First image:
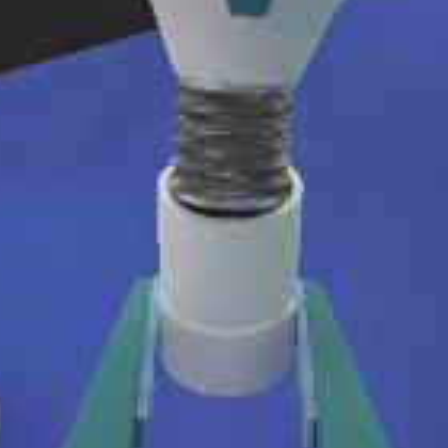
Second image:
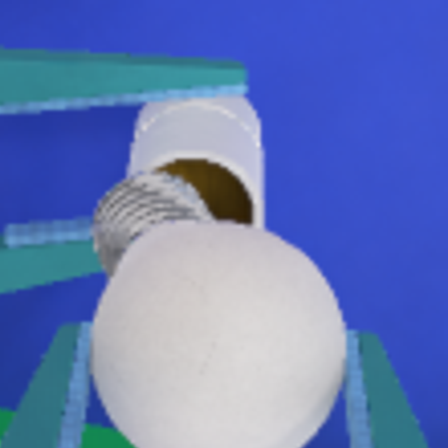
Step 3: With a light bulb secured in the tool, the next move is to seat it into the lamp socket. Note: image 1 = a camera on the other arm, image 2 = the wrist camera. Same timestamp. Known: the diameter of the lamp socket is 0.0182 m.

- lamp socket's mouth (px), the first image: [230, 184]
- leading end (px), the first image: [228, 194]
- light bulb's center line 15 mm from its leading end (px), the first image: [236, 88]
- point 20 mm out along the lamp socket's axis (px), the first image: [233, 59]
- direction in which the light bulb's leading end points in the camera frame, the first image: [-0.07, 0.97, 0.24]
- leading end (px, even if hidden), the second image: [146, 222]
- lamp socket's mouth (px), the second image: [192, 216]
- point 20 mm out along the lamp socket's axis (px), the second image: [188, 277]
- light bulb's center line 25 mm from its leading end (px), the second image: [193, 305]
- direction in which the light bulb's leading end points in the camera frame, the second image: [-0.32, -0.42, 0.85]
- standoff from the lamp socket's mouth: 2 mm
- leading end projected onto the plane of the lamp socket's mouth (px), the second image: [147, 215]
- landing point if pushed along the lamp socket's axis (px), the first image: [228, 209]
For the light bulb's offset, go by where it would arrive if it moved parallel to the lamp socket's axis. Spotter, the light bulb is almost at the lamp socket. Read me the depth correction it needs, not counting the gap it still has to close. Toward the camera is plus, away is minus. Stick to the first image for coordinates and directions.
-7 mm
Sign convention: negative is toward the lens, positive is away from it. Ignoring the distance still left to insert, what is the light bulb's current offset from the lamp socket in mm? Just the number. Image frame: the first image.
-7
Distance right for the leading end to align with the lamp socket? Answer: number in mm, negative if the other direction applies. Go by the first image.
0
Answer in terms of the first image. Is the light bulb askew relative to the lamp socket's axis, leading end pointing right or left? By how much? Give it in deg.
3° left
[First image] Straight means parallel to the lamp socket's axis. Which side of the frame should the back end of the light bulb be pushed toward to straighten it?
Left
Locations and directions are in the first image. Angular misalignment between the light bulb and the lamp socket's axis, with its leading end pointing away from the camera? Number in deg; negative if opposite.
-17
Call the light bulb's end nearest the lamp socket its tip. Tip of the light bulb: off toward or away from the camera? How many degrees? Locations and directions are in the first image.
Toward, 17°
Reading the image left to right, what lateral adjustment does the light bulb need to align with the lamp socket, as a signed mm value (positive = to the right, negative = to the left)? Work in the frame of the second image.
+7 mm
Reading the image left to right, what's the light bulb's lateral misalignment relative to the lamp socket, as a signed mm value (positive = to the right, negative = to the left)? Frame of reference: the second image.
-7 mm
